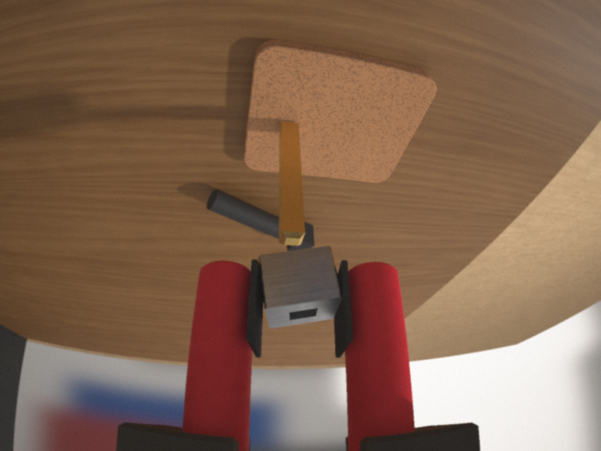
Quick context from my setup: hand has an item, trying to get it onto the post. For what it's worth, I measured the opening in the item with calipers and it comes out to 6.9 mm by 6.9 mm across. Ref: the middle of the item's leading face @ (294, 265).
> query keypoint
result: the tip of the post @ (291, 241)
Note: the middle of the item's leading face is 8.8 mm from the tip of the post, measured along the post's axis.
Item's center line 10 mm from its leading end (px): (300, 301)
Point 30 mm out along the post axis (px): (295, 346)
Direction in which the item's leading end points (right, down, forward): [-0.17, -0.84, 0.52]
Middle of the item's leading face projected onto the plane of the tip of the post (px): (293, 237)
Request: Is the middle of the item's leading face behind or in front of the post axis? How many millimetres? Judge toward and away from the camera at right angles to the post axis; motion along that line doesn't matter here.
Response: 2.3 mm in front
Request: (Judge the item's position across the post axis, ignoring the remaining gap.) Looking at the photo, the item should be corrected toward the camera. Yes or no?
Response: No
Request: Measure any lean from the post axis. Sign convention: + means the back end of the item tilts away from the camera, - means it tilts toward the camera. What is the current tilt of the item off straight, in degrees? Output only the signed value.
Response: +2
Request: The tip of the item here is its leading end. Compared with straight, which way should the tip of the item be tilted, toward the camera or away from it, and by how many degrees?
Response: Away from the camera, 2°
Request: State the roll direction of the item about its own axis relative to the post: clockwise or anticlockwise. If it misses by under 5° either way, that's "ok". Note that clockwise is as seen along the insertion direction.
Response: Anticlockwise
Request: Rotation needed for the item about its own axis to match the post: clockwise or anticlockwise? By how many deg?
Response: 10° clockwise
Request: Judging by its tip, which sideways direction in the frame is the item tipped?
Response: Left
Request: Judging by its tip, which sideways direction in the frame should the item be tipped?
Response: Right
